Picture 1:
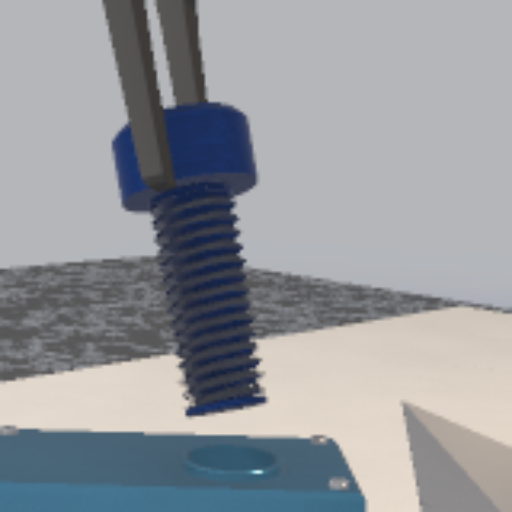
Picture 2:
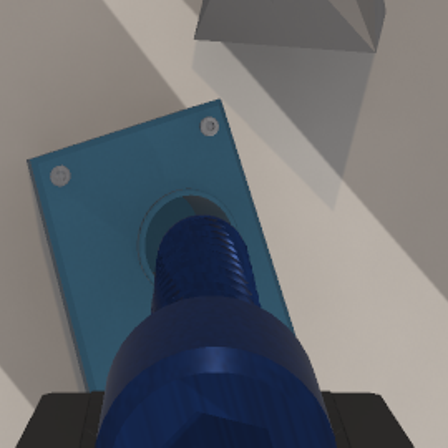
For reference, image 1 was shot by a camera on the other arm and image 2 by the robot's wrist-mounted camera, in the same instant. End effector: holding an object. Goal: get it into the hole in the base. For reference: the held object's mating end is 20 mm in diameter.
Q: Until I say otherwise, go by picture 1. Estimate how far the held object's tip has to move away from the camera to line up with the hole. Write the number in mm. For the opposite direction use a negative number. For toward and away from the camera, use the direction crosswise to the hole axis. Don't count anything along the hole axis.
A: -0.5
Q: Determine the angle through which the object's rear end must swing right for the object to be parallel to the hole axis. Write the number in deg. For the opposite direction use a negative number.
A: +13
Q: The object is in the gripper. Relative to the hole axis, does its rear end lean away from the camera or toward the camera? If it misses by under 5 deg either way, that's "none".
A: Away
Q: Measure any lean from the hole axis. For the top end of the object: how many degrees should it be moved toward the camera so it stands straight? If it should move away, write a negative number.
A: +16°
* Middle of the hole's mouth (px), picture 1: [232, 457]
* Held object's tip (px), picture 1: [226, 409]
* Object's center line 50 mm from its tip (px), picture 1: [189, 188]
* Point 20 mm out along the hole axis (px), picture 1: [236, 371]
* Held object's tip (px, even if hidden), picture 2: [202, 258]
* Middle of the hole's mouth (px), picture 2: [190, 243]
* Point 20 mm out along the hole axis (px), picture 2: [213, 254]
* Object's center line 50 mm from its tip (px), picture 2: [211, 408]
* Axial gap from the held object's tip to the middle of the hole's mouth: 11.0 mm
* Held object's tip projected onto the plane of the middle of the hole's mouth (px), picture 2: [190, 252]
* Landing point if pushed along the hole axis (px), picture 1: [224, 456]
